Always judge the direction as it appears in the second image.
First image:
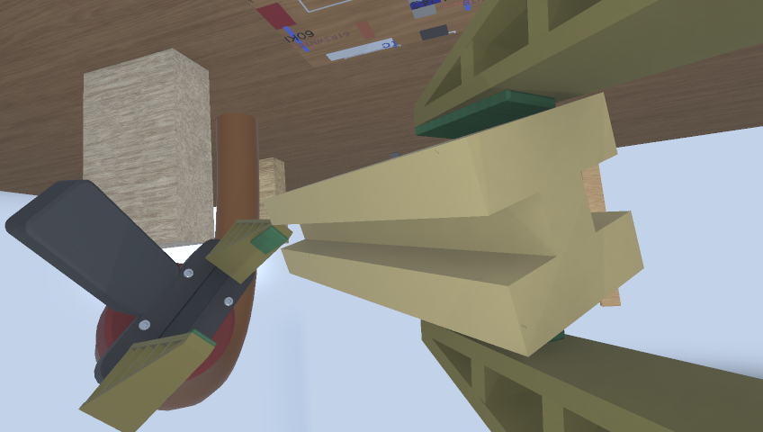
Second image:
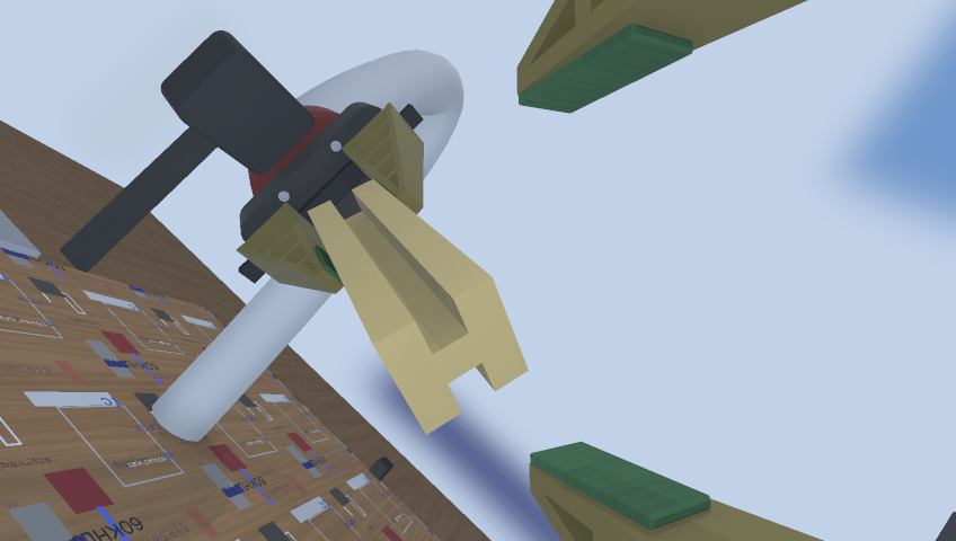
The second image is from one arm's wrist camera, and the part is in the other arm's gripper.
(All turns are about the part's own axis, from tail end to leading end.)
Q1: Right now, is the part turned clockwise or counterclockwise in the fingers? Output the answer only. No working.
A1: Clockwise
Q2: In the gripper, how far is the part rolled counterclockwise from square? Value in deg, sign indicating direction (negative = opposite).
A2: -18
